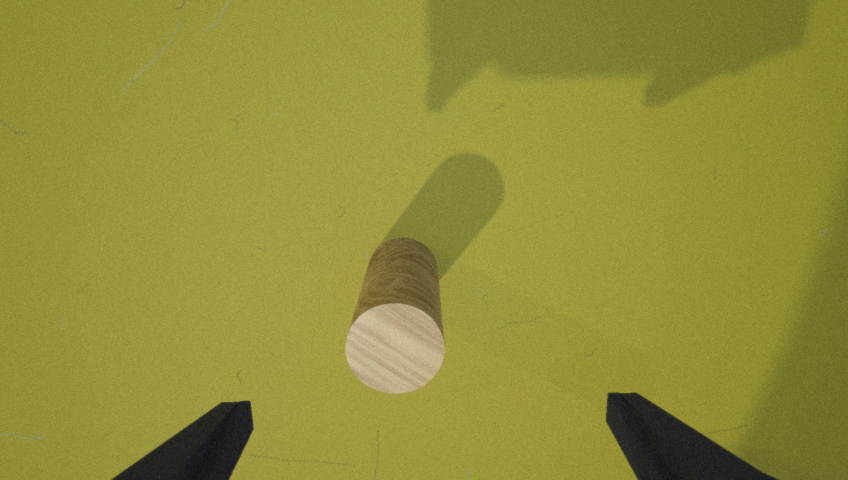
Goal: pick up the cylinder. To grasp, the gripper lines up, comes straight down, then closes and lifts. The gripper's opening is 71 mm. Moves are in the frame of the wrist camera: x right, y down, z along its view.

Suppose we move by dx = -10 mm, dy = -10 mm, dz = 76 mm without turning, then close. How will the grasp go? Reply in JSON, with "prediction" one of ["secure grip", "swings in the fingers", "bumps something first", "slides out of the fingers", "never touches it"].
{"prediction": "secure grip"}
